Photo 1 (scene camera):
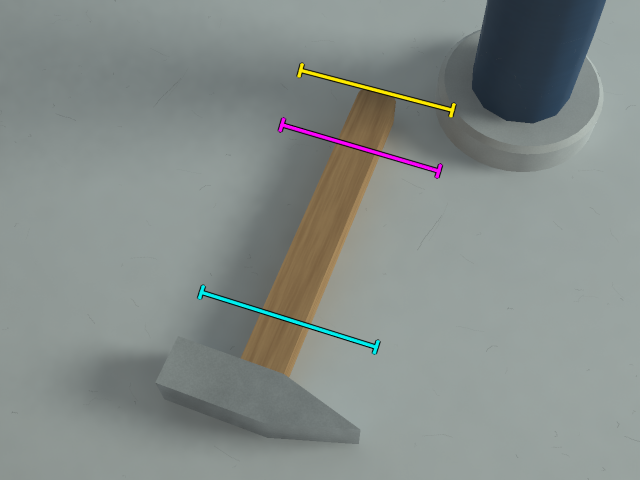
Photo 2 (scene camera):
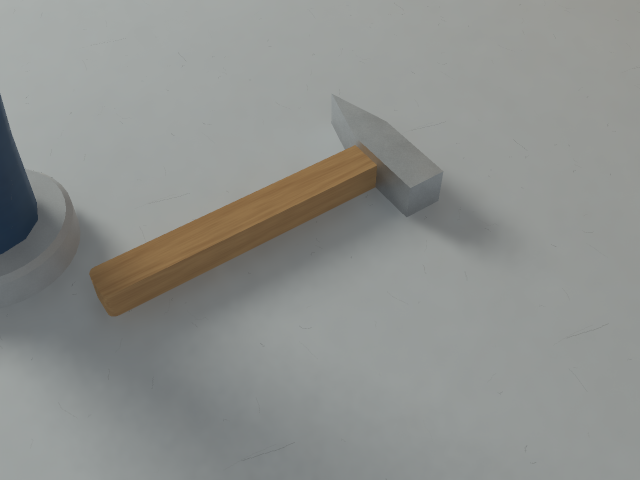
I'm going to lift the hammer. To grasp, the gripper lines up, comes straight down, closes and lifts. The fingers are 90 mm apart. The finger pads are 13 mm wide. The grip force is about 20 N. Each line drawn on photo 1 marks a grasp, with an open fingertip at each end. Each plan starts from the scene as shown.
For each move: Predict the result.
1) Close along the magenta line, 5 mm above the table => It swings in the fingers, since they grip too far from its center of mass.
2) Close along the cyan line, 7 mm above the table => It's held firmly, and lifts cleanly.
